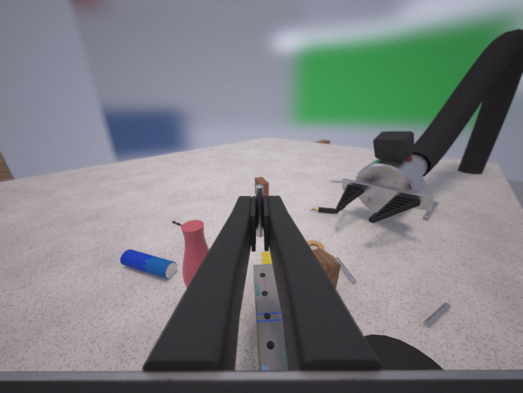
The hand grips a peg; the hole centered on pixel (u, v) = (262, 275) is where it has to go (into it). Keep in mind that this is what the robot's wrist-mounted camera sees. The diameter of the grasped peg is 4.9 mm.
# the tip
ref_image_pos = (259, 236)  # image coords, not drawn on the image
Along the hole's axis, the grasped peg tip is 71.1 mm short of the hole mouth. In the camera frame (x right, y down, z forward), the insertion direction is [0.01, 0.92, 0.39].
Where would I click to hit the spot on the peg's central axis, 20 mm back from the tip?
(259, 210)

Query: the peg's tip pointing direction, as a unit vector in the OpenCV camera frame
[0.01, 0.91, 0.41]

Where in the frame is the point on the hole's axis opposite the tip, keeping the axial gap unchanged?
(262, 210)

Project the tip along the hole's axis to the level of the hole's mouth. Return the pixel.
(260, 309)

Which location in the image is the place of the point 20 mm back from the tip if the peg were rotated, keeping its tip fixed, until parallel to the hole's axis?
(259, 209)

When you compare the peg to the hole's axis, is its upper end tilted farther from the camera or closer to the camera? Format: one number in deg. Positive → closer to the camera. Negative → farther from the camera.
2

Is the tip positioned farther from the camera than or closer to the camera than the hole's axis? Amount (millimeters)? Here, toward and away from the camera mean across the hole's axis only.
36.0 mm closer

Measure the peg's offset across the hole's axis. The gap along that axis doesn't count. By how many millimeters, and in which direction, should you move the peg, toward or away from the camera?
36.0 mm away from the camera
